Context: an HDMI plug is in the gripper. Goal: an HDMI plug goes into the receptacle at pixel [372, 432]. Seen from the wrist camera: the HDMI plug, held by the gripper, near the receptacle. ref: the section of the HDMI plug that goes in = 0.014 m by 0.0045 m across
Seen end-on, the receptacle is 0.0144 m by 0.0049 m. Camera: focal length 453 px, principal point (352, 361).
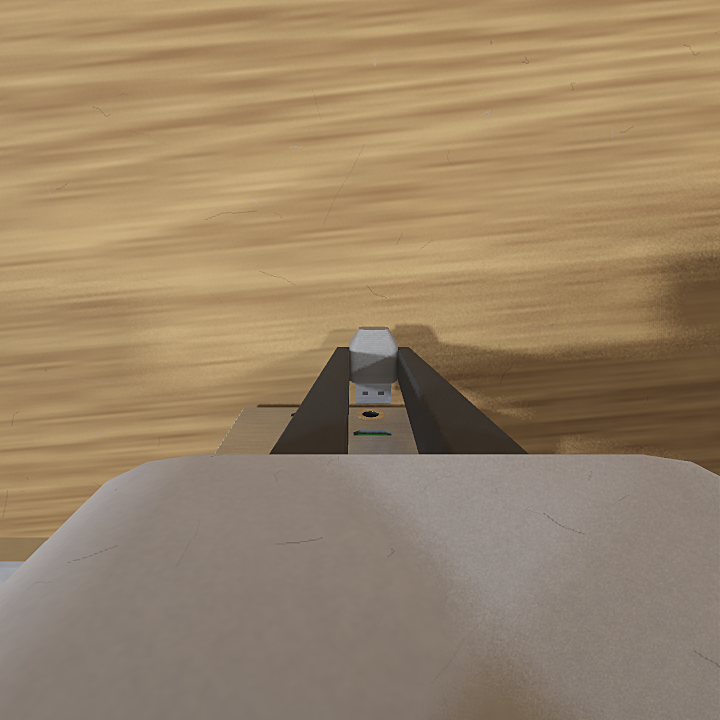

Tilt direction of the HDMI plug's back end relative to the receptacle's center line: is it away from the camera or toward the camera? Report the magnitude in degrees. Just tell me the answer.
0°
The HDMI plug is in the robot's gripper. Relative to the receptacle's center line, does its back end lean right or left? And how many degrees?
0°
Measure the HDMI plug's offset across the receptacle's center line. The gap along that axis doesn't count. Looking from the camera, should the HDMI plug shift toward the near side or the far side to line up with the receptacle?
Near side
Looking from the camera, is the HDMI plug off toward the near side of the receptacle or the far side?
Far side
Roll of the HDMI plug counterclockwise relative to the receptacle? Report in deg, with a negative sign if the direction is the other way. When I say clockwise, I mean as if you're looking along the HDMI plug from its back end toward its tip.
0
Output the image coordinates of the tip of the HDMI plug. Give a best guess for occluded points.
(372, 401)
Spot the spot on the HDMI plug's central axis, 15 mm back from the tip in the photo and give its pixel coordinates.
(373, 365)
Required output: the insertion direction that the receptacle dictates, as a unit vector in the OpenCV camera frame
[0.00, 0.97, 0.26]
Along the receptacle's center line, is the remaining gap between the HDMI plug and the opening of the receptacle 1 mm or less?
no
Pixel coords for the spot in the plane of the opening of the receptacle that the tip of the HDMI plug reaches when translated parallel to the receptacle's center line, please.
(372, 422)
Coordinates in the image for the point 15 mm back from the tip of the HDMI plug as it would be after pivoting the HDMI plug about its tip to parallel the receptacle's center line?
(373, 365)
